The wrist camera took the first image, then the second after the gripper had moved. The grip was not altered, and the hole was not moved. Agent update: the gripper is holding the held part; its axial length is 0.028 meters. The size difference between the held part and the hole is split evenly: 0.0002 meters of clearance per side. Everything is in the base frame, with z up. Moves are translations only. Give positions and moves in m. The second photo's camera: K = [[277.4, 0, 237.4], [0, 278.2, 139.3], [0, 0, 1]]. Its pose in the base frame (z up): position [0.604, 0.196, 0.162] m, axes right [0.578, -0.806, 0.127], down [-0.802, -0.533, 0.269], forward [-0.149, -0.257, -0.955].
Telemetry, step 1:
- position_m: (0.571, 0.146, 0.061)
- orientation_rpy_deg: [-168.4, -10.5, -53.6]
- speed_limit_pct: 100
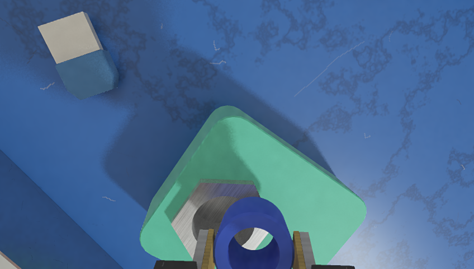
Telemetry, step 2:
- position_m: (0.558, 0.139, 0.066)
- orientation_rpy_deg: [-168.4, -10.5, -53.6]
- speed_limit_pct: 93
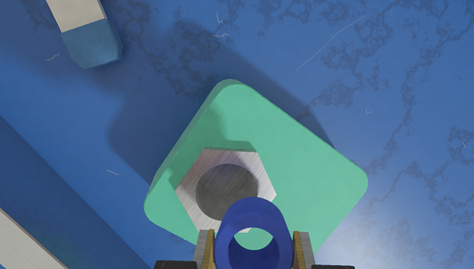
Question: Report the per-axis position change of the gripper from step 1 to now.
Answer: (-0.013, -0.007, 0.005)
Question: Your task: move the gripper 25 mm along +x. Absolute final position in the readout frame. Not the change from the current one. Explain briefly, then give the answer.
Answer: Now at (0.558, 0.139, 0.066)
Move by (0.025, 0.000, 0.000)
x: 0.558 + 0.025 = 0.583
y: 0.139 + 0.000 = 0.139
z: 0.066 + 0.000 = 0.066
Final answer: (0.583, 0.139, 0.066)
